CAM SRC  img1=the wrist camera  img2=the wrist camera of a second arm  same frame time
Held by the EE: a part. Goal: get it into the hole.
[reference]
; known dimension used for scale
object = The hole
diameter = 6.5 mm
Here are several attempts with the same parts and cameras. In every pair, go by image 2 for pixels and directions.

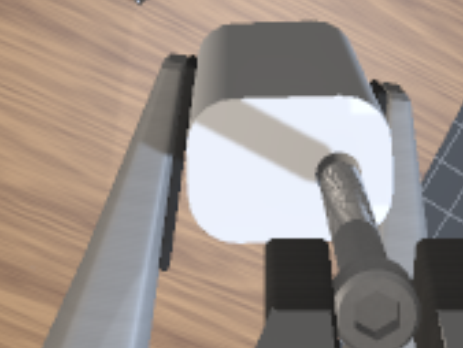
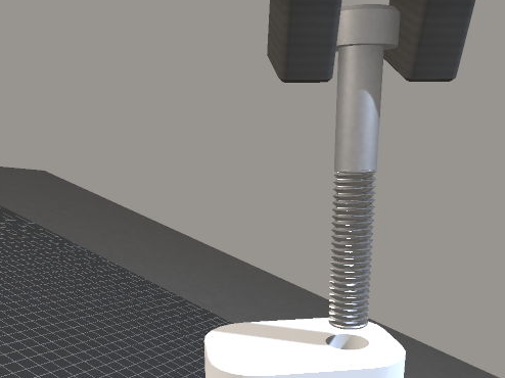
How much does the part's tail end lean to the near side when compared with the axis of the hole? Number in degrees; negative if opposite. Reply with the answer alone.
0
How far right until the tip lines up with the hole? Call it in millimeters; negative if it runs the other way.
0.0
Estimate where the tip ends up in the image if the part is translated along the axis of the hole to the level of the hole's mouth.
(347, 341)
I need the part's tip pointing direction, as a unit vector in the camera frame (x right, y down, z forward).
[0.01, 0.95, 0.31]

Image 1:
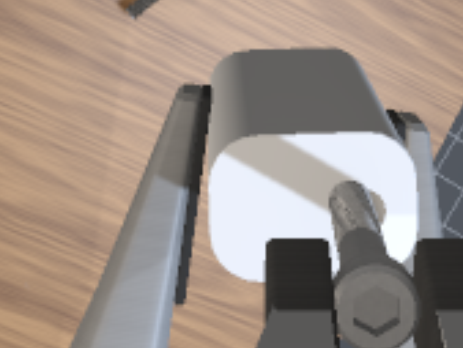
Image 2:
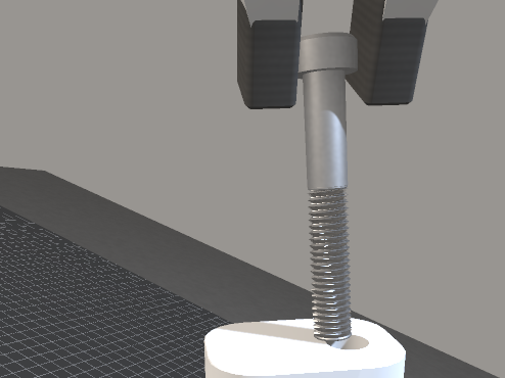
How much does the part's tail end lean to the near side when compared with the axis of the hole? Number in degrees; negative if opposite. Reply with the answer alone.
-3
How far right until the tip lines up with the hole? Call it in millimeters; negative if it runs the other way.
2.2
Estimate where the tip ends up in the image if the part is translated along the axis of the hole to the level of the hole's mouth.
(332, 338)
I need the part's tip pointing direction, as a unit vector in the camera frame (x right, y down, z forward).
[0.07, 0.97, 0.24]

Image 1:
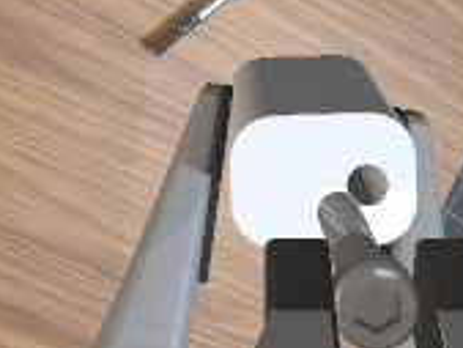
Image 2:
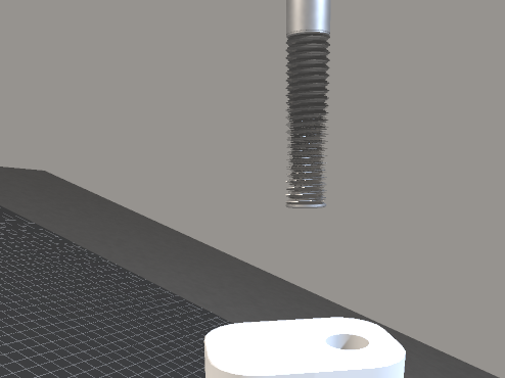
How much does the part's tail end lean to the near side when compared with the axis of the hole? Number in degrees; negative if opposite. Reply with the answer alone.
-3
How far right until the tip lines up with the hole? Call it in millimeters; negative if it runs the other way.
6.7
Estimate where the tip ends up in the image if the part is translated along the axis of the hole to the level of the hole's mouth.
(303, 339)
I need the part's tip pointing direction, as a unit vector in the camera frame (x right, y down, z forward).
[0.02, 0.97, 0.25]

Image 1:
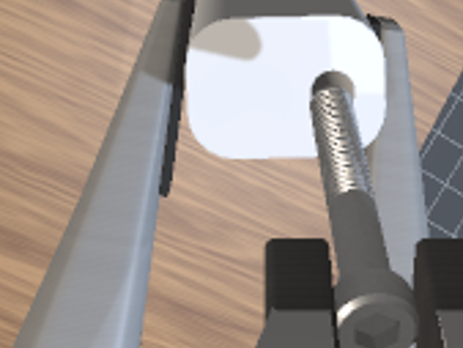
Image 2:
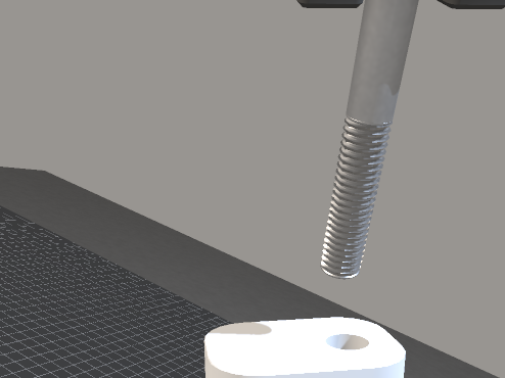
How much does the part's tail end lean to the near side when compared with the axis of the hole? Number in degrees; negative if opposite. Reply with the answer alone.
17
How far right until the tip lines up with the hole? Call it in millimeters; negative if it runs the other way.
1.6
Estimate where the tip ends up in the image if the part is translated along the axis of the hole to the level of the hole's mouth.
(336, 338)
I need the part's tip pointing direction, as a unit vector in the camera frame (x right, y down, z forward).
[-0.06, 0.81, 0.59]

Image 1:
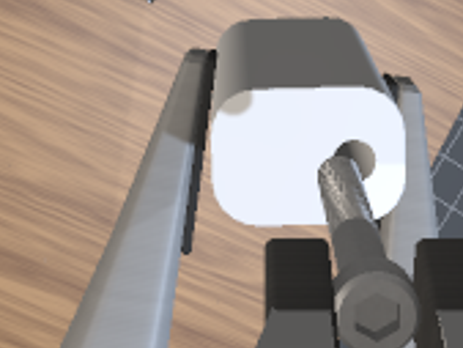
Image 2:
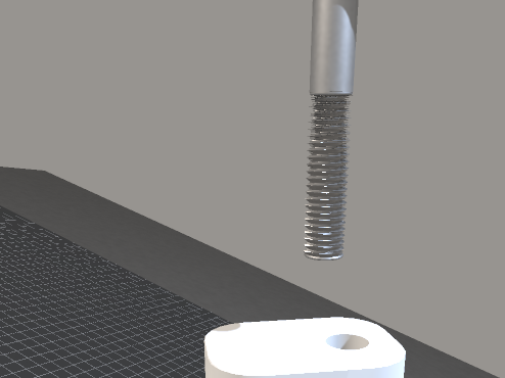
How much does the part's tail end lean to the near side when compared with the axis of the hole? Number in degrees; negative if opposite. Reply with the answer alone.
1
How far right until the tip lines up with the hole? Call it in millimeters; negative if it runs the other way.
4.0
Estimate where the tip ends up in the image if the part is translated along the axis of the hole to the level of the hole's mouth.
(320, 338)
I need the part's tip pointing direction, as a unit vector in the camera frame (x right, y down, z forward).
[0.00, 0.94, 0.33]

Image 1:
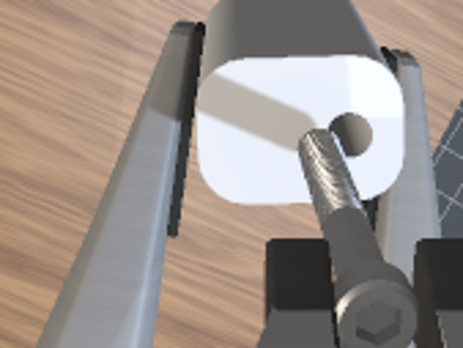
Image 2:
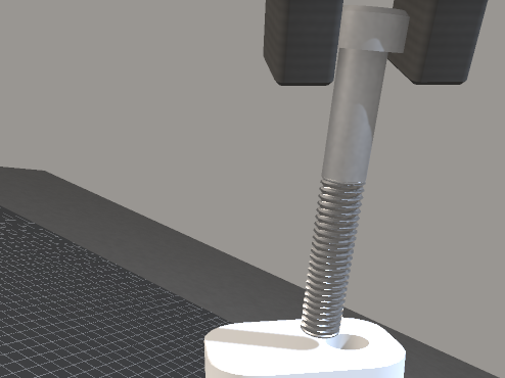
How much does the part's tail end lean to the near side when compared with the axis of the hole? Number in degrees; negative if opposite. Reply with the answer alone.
6
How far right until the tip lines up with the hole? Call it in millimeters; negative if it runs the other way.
4.1
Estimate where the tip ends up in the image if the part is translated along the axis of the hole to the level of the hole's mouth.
(319, 345)
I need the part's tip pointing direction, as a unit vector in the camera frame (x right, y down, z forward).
[-0.08, 0.90, 0.43]
